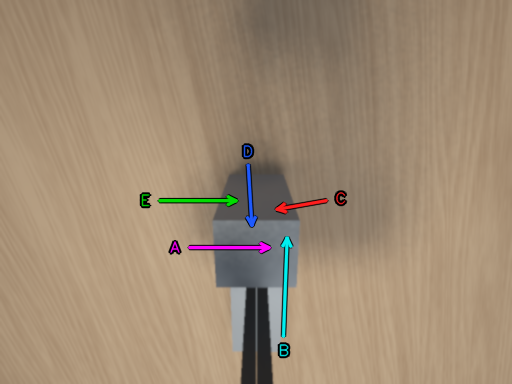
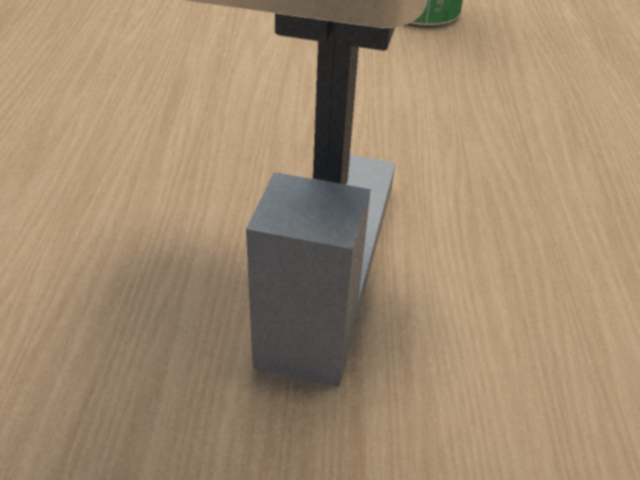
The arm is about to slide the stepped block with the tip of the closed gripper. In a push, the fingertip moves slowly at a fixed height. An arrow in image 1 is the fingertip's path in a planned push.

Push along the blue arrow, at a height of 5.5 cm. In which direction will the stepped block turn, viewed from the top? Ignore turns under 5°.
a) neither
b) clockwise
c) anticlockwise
a
